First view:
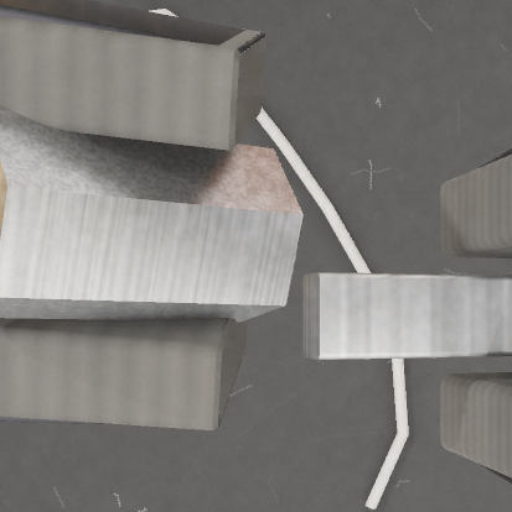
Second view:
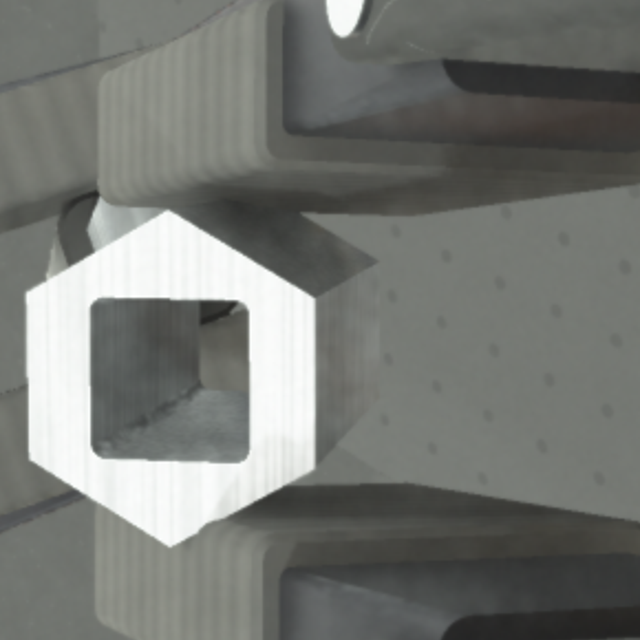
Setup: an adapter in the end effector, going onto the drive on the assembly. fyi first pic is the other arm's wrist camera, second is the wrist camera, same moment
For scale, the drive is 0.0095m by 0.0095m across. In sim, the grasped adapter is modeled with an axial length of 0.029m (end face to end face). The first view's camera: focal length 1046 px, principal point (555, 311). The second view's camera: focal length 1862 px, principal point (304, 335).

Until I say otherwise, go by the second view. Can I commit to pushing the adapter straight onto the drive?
No. Swing the adapter's tail end 18° right and 8° up in the image, pivoting on its leading end. Turn it 19° counterclockwise, as seen from its tail end. Move the adapter 6.4 mm left and 7.2 mm up in the image. Then slide it straight on.
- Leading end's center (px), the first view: (259, 237)
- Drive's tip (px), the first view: (311, 315)
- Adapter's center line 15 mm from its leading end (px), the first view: (125, 226)
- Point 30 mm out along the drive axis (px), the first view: (8, 316)
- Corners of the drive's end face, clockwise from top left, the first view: (303, 274), (319, 272), (319, 360), (303, 356)
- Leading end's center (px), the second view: (263, 326)
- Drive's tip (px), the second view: (173, 235)
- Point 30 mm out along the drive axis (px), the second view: (211, 200)
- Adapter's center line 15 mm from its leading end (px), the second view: (220, 351)
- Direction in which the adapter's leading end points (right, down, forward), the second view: [0.17, -0.11, 0.98]
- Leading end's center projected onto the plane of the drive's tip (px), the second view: (255, 328)
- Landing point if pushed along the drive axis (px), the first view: (304, 238)
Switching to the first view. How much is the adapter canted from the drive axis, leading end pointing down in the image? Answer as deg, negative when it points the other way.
2
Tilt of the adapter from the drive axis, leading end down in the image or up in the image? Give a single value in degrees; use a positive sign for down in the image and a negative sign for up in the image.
2
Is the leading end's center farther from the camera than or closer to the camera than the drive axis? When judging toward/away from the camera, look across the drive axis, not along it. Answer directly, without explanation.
Farther
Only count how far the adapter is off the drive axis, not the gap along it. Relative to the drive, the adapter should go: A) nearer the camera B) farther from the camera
A
